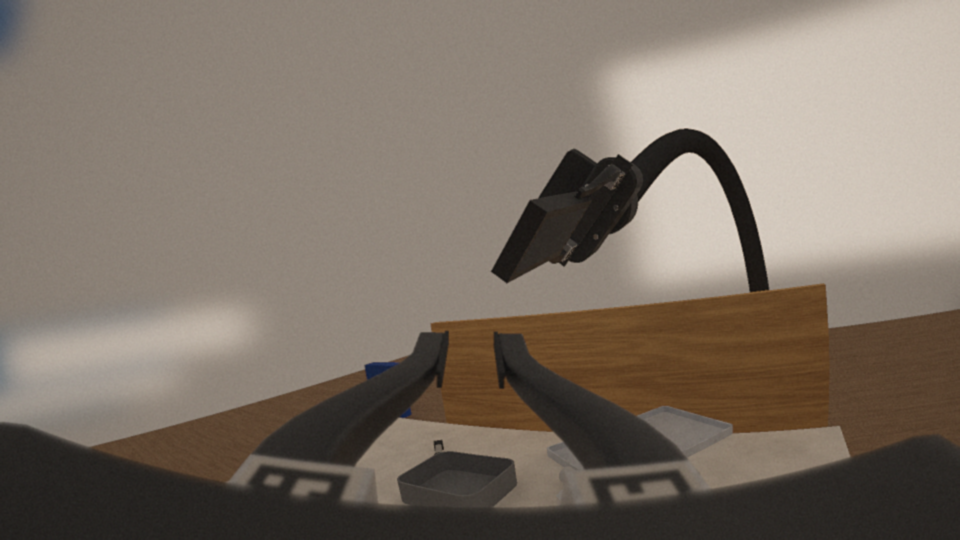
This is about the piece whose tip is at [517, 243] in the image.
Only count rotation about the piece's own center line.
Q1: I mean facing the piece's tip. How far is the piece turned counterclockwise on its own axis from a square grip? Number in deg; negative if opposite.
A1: 3
